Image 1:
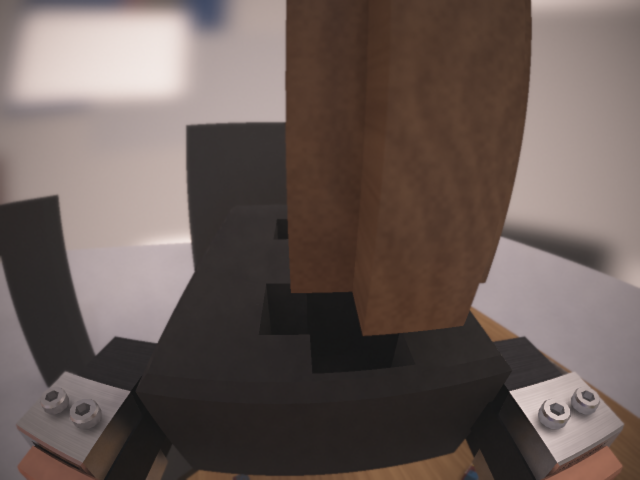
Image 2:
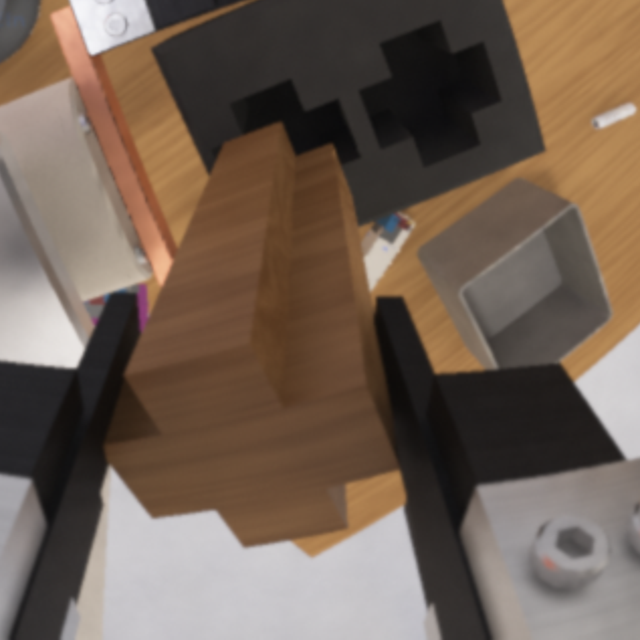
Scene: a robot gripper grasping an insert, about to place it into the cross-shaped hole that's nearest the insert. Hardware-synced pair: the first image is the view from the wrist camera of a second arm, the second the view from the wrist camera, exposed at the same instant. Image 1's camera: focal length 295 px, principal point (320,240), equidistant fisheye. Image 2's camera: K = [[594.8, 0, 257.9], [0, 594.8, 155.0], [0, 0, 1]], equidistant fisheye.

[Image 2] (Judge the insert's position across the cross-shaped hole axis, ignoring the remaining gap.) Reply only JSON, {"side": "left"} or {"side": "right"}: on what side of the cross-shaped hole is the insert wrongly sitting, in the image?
{"side": "left"}
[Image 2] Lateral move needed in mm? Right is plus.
2.2 mm
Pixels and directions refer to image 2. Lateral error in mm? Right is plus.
-2.2 mm
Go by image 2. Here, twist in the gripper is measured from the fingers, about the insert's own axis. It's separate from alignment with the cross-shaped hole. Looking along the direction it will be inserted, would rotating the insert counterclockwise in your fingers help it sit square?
No
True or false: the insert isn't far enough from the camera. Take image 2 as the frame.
False
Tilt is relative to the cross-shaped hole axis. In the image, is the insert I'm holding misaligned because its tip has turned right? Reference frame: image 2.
Yes
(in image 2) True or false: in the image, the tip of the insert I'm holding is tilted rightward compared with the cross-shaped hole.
True
